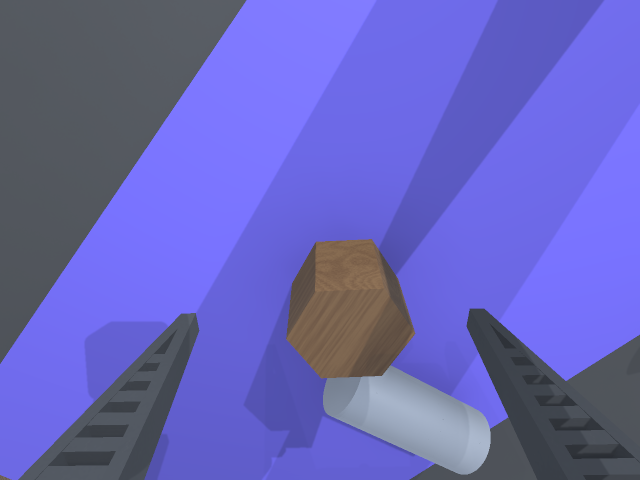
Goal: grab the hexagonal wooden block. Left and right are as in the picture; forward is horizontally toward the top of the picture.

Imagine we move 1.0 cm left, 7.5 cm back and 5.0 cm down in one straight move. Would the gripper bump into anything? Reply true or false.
true
